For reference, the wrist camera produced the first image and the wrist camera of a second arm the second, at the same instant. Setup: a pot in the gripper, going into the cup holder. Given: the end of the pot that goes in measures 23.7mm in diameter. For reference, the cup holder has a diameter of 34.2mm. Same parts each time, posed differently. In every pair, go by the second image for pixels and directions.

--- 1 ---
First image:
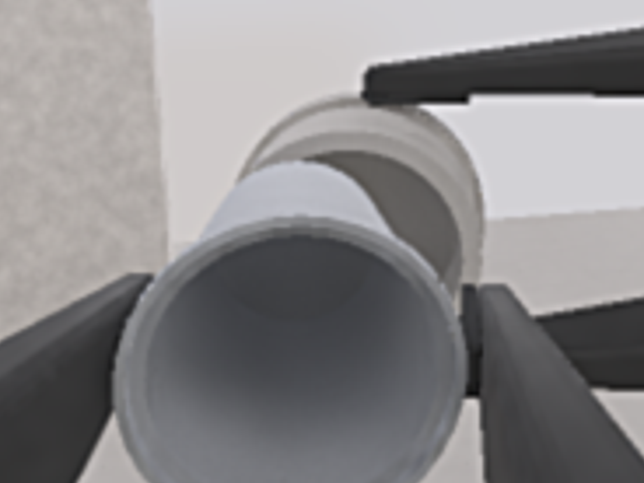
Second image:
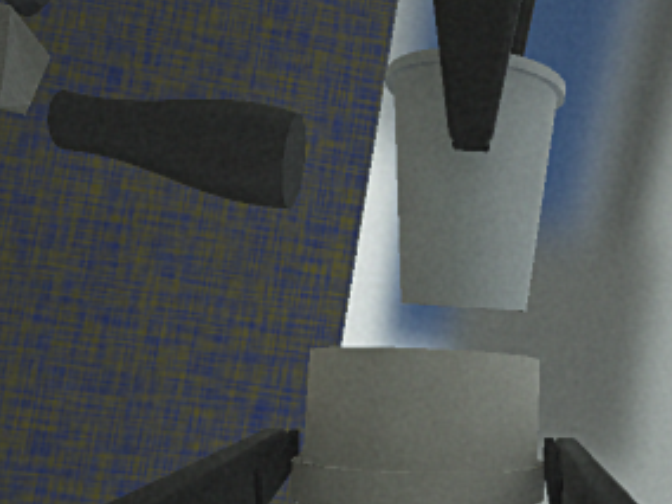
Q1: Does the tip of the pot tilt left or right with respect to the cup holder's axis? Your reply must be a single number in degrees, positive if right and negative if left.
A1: -0.4

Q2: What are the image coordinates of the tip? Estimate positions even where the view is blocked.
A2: (464, 307)

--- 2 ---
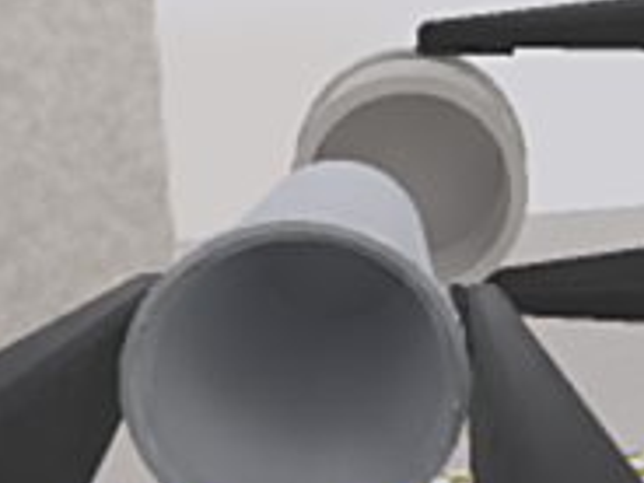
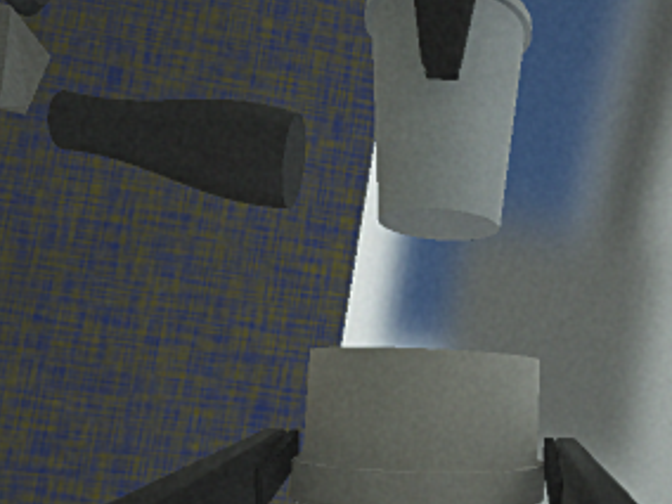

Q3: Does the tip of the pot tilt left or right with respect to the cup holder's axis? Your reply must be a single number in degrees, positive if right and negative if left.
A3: 0.0

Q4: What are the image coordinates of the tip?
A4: (439, 225)

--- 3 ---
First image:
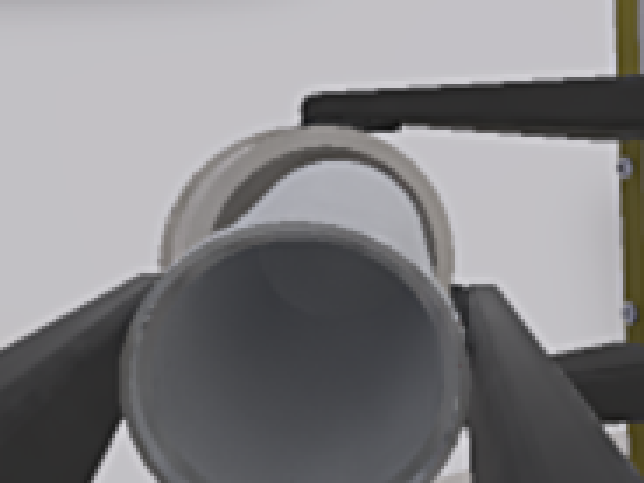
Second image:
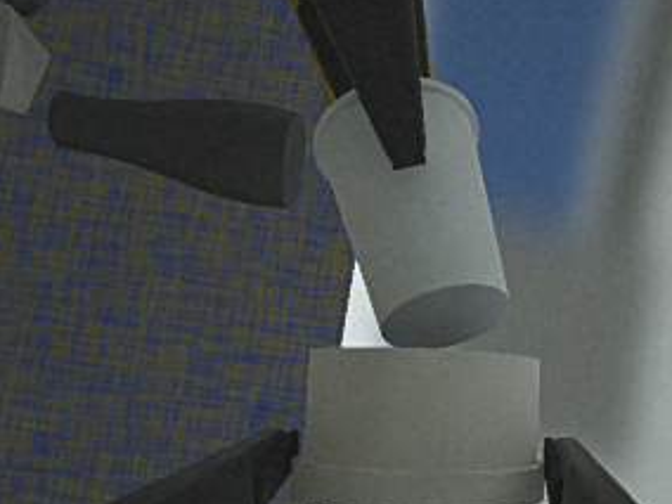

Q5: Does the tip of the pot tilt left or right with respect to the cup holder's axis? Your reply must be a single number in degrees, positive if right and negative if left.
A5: 15.8

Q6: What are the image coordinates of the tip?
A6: (446, 319)

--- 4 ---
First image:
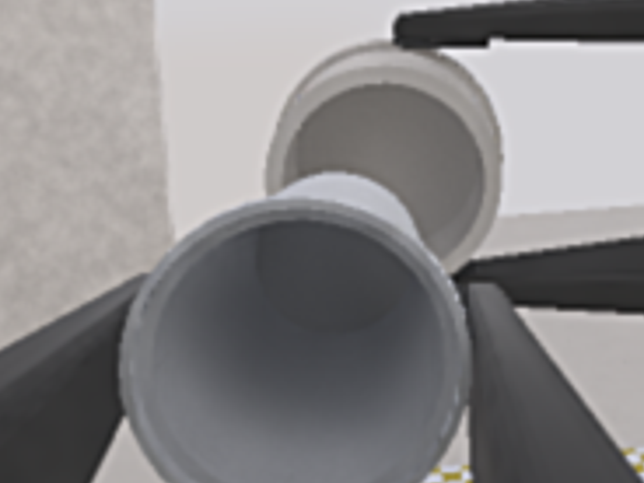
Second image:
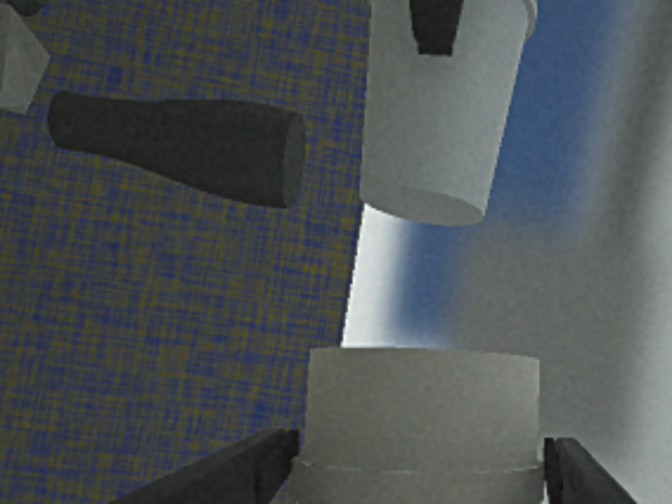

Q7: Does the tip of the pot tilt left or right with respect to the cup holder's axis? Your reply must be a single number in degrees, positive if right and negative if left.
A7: -5.1

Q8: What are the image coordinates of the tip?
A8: (422, 207)

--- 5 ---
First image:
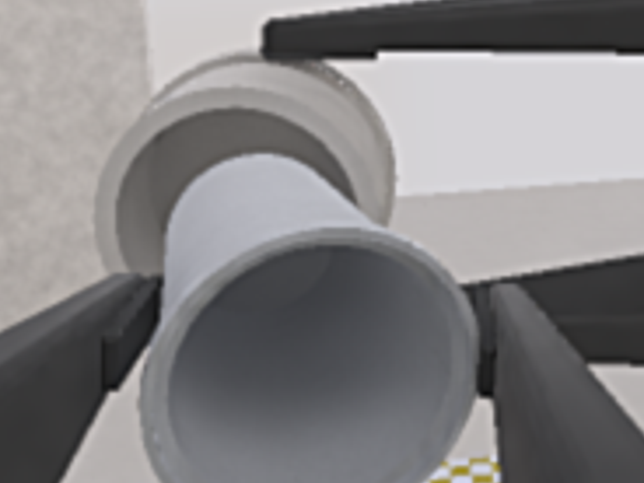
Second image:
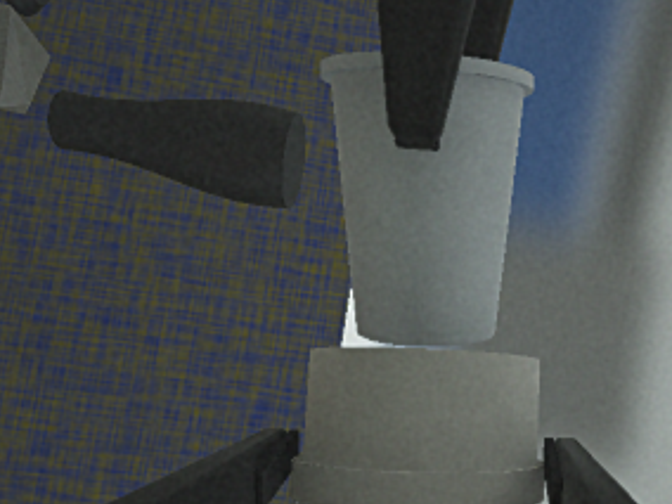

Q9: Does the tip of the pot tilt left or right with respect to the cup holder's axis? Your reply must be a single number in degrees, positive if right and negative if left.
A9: 2.2

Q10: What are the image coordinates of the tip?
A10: (426, 330)
